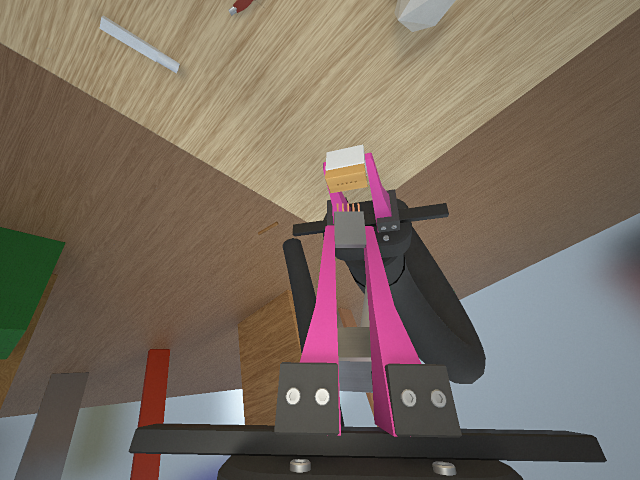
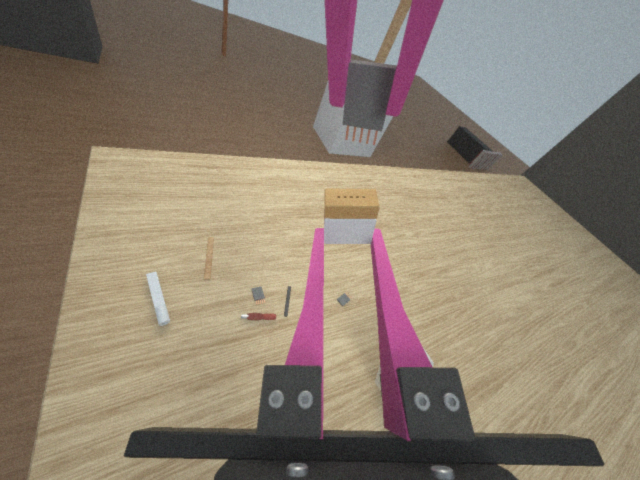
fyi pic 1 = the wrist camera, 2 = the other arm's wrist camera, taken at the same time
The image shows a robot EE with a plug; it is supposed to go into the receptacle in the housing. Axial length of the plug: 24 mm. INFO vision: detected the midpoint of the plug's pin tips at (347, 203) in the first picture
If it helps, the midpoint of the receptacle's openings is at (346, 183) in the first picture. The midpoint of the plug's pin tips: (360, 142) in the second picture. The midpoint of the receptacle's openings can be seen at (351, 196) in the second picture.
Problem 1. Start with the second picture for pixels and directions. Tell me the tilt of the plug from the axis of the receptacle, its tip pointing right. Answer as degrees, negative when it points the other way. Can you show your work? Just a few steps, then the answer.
Tip at (360, 142)
20 mm back along its center line: (370, 79)
If it were straight, that would be at (368, 78)
The difference has a component of 2.5 px right
At about 3.36 px/mm, that's 2.5 / 3.36 = 0.7 mm
Its back end leans asin(0.7 / 20) = 2° that way, so its tip points left
So: -2
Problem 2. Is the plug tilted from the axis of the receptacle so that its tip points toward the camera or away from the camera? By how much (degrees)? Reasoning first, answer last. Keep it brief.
Tip at (360, 142)
20 mm back along its center line: (370, 79)
If it were straight, that would be at (368, 78)
The difference has a component of 0.7 px toward the camera
At about 1.05 px/mm, that's 0.7 / 1.05 = 0.7 mm
Its back end leans asin(0.7 / 20) = 2° that way, so its tip points away from the camera
So: Away, 2°
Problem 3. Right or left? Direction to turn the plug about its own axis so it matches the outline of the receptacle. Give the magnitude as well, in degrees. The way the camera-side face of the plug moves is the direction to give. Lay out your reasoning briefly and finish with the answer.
Across its tip, its midline runs from (345, 139) to (374, 144)
Matched to the receptacle, that would run from (345, 141) to (375, 142)
So it's rolled about 16° left
So: Right, 16°
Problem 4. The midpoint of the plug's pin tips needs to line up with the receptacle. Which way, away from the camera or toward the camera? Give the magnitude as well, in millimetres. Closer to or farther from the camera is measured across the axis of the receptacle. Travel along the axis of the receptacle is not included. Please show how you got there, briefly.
The second picture: tip at (360, 142), receptacle at (351, 196)
The first picture: tip at (347, 203), receptacle at (346, 183)
Let g be the gap along the axis, d the offset away from the second picture's camera, and s the offset to the right in the second picture
s ≈ 0.7 mm
In the second picture it looks 19.8 mm out along the axis: 0.78 g + 0.62 d = 19.8
In the first picture it looks 9.8 mm out along the axis: 0.69 g - 0.72 d - 0.03 s = 9.8
Solving: g = 20.6 mm, d = 6.1 mm
So: Toward, 6.1 mm
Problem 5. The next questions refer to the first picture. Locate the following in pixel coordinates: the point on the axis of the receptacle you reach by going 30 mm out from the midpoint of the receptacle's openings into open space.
(347, 226)
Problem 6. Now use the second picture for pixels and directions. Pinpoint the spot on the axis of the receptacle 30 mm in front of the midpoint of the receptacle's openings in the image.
(360, 122)
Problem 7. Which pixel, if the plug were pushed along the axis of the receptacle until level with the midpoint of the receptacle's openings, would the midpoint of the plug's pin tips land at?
(354, 188)
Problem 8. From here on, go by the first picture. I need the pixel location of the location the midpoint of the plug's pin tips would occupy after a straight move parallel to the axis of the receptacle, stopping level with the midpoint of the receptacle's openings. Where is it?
(347, 174)
